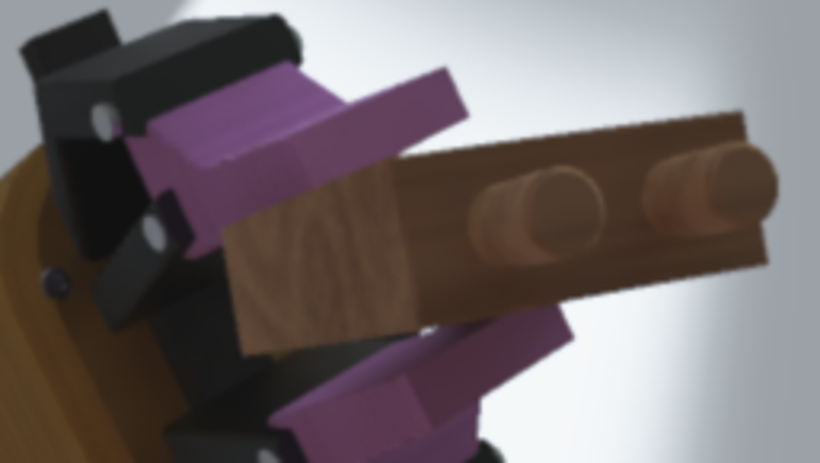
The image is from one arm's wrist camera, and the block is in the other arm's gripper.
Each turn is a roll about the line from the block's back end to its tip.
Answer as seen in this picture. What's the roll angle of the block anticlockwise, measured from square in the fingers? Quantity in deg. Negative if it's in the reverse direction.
-16.5
